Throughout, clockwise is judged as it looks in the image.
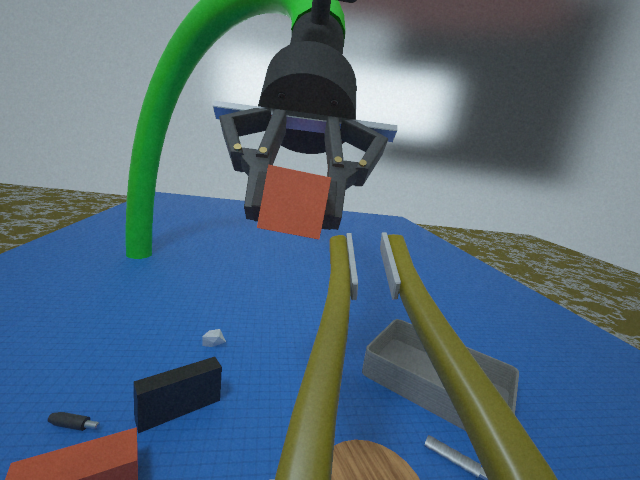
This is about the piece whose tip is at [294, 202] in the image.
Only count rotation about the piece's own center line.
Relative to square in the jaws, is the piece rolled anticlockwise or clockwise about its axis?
clockwise
